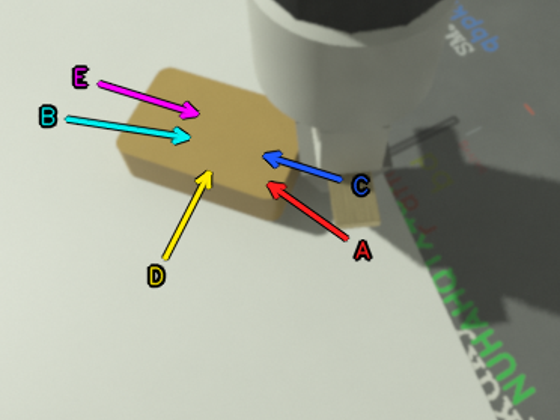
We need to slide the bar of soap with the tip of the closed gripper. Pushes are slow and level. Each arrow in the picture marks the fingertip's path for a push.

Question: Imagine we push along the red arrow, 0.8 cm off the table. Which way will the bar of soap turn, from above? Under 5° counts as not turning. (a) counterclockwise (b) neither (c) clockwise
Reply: b
